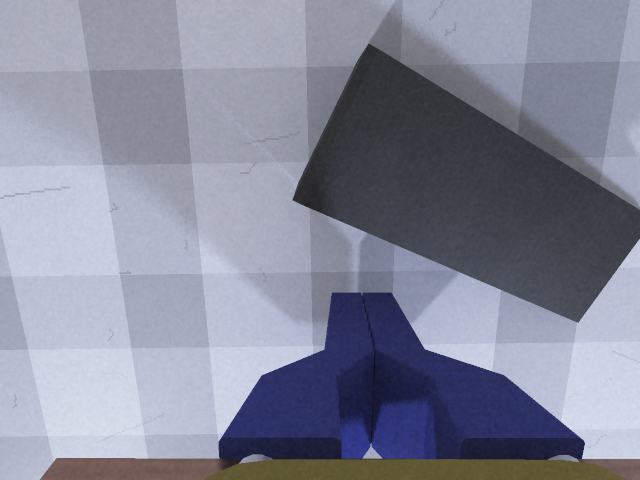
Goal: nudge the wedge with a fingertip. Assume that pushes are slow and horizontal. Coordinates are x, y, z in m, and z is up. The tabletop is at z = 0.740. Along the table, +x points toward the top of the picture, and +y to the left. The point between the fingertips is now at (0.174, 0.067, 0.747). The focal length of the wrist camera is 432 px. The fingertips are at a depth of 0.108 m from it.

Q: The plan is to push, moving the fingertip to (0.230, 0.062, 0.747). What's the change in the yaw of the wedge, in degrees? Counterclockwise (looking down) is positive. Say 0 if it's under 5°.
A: -43

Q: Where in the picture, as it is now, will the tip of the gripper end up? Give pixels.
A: (392, 94)

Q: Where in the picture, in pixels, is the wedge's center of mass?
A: (446, 185)
